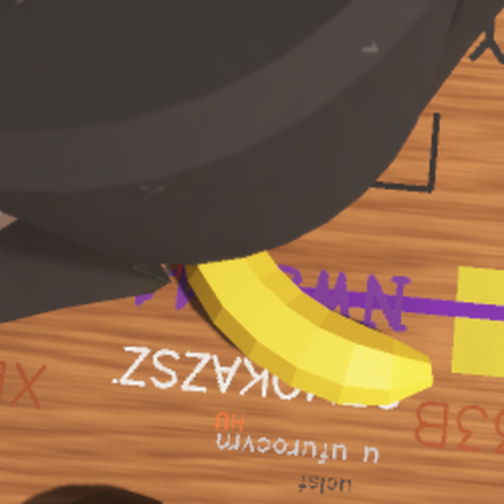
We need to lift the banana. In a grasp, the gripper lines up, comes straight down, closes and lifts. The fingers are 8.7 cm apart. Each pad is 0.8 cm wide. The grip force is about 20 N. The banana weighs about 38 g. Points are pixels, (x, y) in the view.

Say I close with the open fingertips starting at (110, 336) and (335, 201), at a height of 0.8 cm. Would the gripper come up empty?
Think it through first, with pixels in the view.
Way in: clear.
The fingers overlap it by 1.6 cm from their tips.
Width at the pads: 2.6 cm
Once gripped, the pads press on it head-on.
Weight: about 38 g
Center of mass: (284, 313), 2.6 cm horizontally from the middle of where it's gripped
The pads can hold that.
Answer: No.
